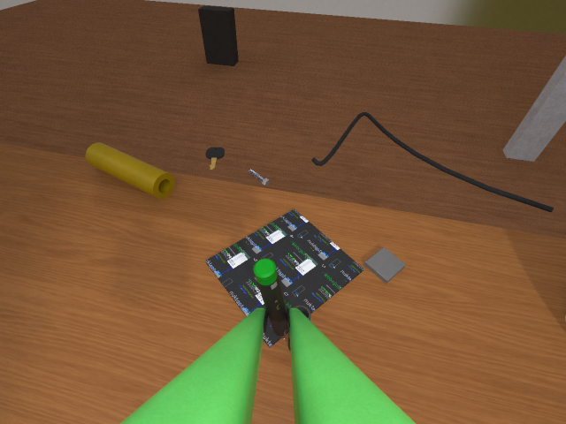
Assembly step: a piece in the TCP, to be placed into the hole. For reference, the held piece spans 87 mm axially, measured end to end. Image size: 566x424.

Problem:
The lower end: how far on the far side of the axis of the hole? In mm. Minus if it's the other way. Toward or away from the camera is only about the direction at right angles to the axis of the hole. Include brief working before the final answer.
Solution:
Lower end at (284, 338), hole at (300, 314)
Gap along the axis ≈ 4.8 mm
Pushed straight in, it lands at (283, 341)
Its miss has a component of 28.9 px towards the camera
Scale that way ≈ 1.42 px/mm
Offset = 28.9 / 1.42 = 20.4 mm
Answer: -20.4
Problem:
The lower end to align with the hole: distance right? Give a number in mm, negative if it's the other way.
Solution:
9.8
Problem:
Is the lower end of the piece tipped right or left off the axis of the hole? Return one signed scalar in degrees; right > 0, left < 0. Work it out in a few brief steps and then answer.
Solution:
Lower end at (284, 338)
50 mm back along its center line: (274, 304)
If it were straight, that would be at (285, 304)
The difference has a component of 11.4 px left
At about 1.85 px/mm, that's 11.4 / 1.85 = 6.2 mm
Its tail end leans asin(6.2 / 50) = 7° that way, so its lower end points right
Answer: 7
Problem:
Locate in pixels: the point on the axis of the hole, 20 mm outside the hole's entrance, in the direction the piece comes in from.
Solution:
(302, 301)
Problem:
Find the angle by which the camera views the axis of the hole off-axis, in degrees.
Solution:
25
